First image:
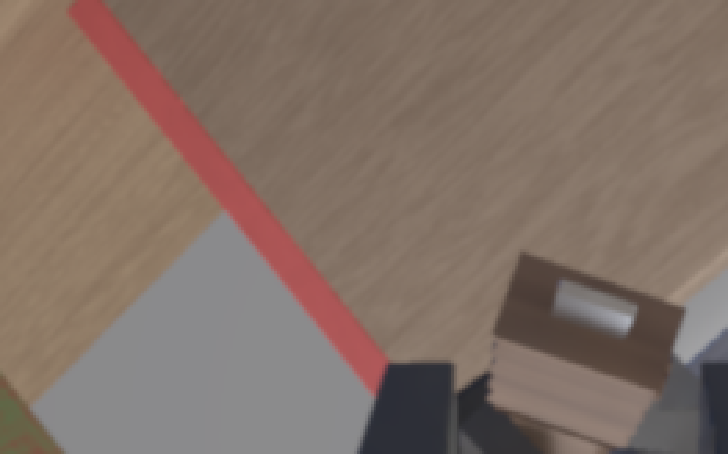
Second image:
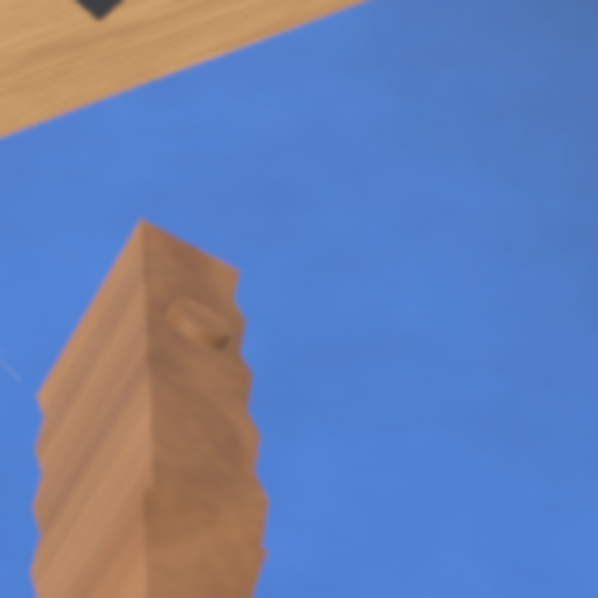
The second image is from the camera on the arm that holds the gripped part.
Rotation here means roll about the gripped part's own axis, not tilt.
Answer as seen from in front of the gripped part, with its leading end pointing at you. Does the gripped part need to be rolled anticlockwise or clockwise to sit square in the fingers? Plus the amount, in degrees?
Clockwise, 29°
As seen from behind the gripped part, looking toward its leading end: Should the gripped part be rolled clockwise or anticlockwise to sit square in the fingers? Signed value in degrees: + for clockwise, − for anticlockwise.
-29
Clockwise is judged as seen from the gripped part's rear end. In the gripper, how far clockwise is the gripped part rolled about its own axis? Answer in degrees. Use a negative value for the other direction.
29
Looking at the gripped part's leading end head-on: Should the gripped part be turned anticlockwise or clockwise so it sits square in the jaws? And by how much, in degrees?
Clockwise, 29°
